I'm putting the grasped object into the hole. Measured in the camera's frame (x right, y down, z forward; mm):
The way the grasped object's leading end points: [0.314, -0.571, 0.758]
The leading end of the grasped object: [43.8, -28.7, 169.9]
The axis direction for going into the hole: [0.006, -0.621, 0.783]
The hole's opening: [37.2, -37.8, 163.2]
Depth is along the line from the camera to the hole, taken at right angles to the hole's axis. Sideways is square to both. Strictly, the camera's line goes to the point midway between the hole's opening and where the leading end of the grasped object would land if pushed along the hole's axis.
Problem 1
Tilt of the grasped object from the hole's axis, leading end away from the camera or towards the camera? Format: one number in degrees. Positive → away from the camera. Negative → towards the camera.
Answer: 10

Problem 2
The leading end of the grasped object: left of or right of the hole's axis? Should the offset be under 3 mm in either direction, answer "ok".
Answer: ok

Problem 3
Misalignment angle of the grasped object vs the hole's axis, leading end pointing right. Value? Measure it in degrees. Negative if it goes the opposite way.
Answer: 15

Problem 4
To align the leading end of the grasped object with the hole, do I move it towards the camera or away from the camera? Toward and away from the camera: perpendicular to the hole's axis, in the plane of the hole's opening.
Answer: towards
